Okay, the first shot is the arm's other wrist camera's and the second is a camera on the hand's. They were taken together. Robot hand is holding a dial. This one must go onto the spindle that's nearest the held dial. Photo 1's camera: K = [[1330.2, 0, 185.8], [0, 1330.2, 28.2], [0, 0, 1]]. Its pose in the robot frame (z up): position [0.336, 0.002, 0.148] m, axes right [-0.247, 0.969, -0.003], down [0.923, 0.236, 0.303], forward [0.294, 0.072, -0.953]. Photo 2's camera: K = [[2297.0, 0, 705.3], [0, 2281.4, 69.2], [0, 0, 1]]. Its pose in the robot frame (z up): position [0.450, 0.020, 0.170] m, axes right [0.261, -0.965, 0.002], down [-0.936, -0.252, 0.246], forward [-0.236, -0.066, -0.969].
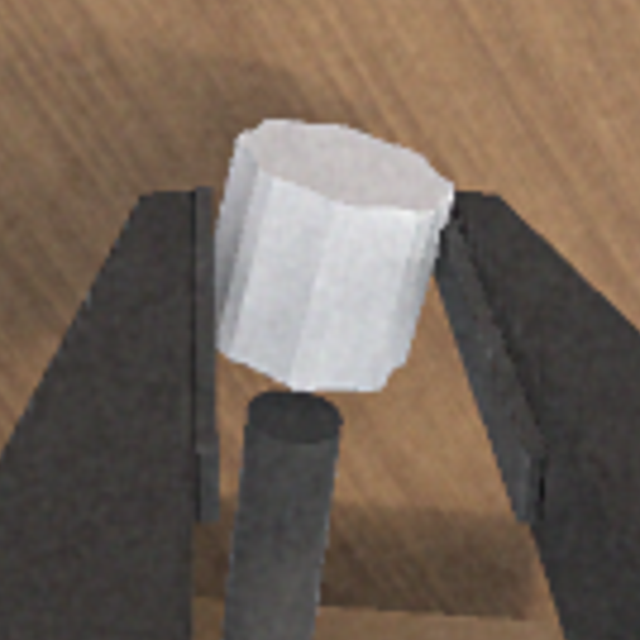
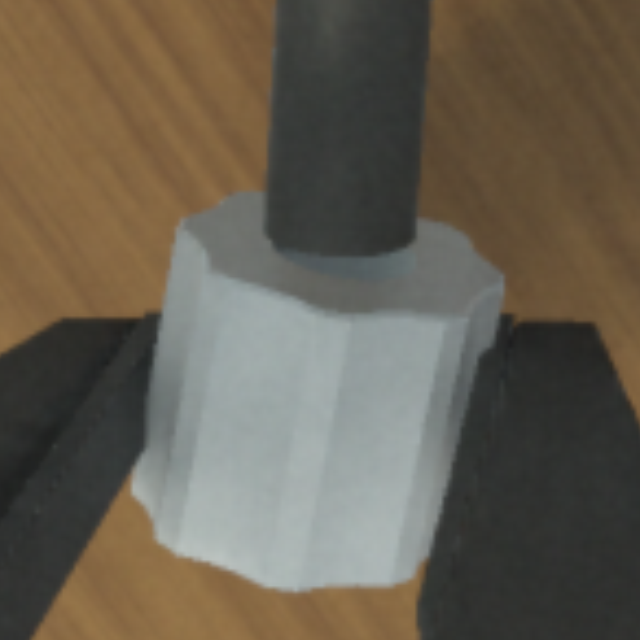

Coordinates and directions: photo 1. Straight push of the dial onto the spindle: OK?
Not yet. Tilt the dial's tail end 7 deg to the left and 2 deg toward the viewer, pivoting on its leading end. Shift the dial 0.8 cm toward the viewer. Then guide it straight on.
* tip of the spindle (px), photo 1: (294, 415)
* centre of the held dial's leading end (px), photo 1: (299, 335)
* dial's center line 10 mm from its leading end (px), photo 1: (324, 244)
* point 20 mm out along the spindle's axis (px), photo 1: (318, 220)
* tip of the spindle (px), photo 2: (340, 232)
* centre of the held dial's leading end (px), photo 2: (344, 249)
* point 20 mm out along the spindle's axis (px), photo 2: (320, 538)
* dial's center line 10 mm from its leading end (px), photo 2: (316, 391)
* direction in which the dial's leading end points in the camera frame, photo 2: [0.22, -0.94, -0.26]
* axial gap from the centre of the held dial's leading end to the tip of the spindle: 0.4 cm
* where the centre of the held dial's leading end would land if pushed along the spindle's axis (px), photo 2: (348, 192)
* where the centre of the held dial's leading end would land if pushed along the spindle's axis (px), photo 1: (295, 370)
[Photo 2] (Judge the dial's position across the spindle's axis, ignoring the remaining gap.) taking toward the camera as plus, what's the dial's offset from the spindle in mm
-8 mm
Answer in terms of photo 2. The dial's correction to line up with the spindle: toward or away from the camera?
Toward
